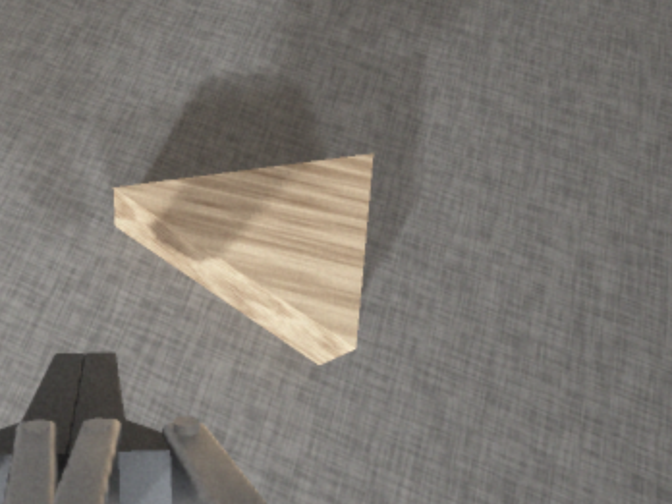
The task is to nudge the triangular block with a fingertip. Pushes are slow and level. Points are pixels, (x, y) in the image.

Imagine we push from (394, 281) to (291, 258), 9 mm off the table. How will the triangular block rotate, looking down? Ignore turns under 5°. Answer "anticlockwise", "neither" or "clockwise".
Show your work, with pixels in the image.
In the image, it goes mostly left.
The center of mass is at (266, 243). Projected to the push's height, it's at (260, 251).
The push's line passes through the center of mass.
Pushing left, through the center of mass, slides it with almost no turn.
Answer: neither
